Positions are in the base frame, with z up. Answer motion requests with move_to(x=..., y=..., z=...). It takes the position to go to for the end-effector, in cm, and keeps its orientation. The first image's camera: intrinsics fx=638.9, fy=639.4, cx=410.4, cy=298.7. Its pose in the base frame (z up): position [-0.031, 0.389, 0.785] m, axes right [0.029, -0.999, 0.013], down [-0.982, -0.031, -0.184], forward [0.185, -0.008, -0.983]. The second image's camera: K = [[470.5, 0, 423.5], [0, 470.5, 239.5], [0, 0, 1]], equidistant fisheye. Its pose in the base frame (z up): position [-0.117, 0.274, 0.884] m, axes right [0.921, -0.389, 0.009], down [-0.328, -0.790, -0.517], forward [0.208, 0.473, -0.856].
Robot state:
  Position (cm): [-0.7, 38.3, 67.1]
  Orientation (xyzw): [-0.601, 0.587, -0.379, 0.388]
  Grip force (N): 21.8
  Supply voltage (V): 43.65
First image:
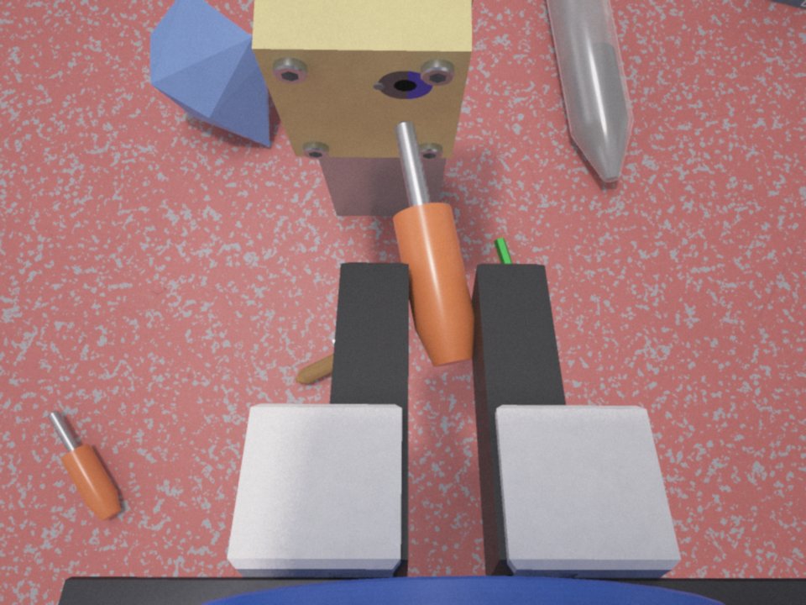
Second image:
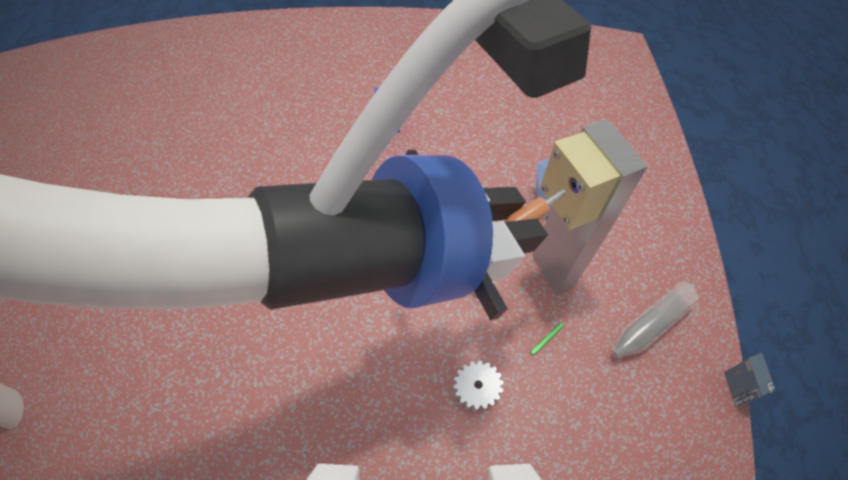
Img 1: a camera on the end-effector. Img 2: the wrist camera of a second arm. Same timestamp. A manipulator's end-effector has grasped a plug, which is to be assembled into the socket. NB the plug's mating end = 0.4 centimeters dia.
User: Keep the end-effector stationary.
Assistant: move_to(x=-0.7, y=38.3, z=67.1)

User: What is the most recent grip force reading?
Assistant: 21.8 N
